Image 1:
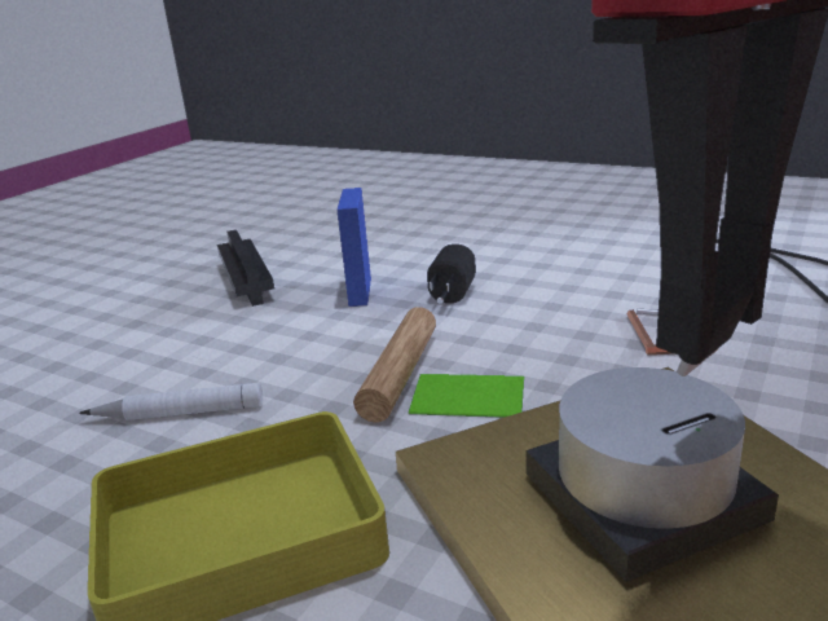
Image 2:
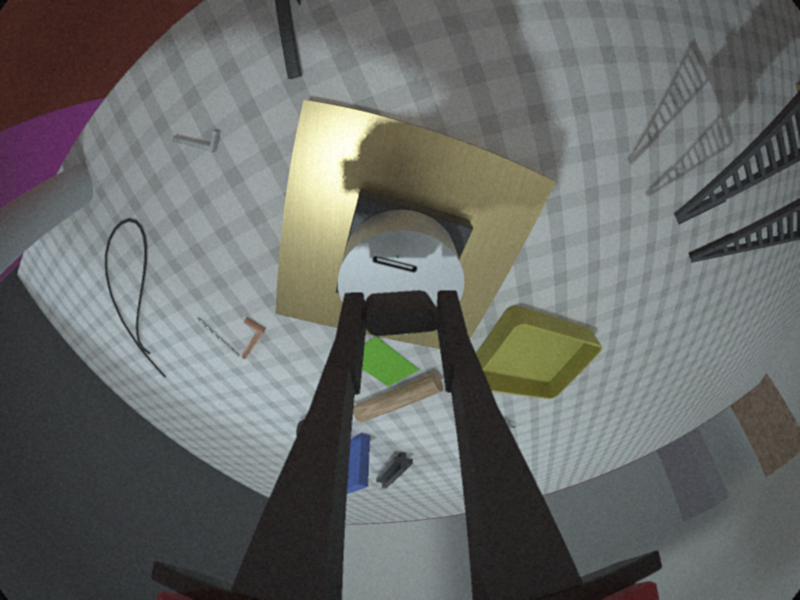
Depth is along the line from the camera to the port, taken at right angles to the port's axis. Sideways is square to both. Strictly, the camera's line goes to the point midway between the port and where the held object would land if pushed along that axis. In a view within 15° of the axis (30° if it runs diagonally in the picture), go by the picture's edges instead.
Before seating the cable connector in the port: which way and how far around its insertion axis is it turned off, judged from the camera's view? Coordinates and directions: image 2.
counterclockwise 18°
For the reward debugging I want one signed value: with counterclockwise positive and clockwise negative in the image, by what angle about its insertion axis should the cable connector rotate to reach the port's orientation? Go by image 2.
-18°
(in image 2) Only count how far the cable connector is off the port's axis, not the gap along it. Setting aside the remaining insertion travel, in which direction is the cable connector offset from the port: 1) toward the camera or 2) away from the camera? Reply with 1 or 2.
1
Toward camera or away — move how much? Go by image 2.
0.9 mm away from the camera.
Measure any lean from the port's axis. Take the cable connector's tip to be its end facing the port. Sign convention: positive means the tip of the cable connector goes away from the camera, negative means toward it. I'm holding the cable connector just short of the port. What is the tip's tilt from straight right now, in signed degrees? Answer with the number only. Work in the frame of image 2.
19
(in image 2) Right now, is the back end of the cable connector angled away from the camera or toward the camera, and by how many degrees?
Toward the camera, 19 degrees
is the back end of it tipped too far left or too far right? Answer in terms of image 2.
right
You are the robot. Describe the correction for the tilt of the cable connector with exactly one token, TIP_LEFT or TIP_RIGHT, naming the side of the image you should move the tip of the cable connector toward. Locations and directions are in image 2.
TIP_RIGHT
